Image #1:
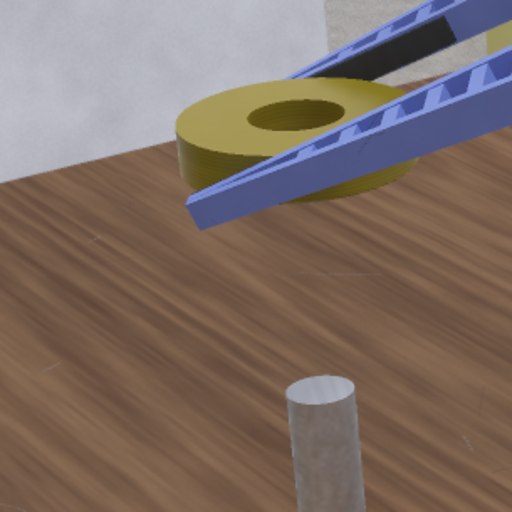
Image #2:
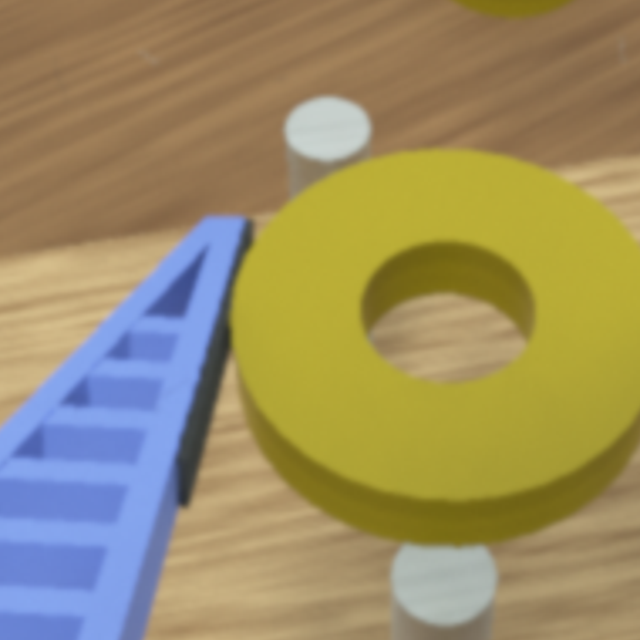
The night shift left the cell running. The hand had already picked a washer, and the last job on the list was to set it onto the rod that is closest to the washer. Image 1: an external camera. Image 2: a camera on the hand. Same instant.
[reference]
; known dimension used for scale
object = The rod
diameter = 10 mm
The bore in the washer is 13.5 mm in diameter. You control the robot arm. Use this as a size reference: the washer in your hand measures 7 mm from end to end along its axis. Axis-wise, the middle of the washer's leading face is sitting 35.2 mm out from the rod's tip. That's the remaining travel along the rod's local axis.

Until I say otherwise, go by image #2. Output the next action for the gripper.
It's lined up and straight, so slide it straight on.
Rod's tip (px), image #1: (320, 389)
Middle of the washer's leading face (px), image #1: (300, 162)
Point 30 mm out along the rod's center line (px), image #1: (301, 196)
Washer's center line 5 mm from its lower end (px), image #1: (297, 128)
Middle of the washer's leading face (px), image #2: (445, 362)
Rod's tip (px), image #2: (444, 575)
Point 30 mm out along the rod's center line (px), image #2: (453, 395)
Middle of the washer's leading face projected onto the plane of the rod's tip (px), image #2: (436, 580)
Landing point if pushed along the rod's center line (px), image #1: (323, 391)
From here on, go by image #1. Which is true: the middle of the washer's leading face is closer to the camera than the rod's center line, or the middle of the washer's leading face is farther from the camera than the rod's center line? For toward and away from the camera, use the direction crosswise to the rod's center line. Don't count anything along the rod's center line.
Closer
